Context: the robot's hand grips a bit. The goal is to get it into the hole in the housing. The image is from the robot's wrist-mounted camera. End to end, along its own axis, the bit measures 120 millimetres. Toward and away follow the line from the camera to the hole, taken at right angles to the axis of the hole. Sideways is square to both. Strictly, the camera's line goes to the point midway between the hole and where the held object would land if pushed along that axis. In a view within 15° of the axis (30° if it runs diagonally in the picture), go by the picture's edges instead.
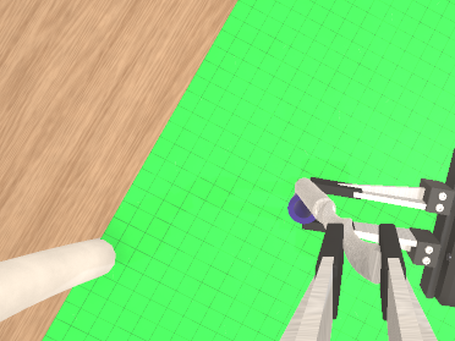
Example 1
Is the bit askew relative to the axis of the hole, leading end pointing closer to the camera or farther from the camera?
Farther
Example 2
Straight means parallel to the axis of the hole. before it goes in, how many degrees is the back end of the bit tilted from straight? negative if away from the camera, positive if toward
+11°
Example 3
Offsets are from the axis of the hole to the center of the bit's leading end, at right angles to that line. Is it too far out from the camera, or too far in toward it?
Too far in toward the camera, 13.6 mm.
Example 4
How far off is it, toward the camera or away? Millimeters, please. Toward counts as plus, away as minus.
+13.6 mm
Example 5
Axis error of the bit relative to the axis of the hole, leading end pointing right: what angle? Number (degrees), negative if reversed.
-17
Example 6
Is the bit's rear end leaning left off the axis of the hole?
No
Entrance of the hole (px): (303, 208)
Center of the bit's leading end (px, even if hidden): (303, 186)
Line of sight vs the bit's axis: 17 degrees
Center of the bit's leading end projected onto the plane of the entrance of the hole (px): (304, 185)
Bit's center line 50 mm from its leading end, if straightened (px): (287, 211)
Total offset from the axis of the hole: 0.0153 m
